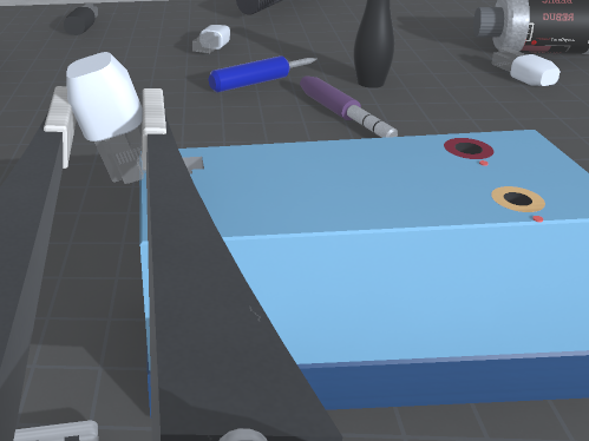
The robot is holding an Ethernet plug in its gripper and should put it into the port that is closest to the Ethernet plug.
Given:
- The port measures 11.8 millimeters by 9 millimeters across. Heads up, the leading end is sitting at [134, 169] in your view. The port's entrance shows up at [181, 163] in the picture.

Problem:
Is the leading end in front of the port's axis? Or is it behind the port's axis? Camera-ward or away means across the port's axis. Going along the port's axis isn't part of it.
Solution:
in front

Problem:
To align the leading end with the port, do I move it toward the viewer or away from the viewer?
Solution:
away

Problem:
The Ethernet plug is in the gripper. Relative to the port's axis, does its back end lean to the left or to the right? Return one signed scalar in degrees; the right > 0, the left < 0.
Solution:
-15

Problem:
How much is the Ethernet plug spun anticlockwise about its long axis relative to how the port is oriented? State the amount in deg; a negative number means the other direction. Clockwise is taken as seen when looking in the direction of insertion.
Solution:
0

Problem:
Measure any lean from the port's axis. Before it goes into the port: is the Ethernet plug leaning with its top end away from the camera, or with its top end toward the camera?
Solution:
toward

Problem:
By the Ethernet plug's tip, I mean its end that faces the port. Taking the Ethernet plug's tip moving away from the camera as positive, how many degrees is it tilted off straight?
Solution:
7°
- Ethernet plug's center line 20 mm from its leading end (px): [107, 108]
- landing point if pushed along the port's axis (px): [134, 175]
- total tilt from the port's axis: 17°
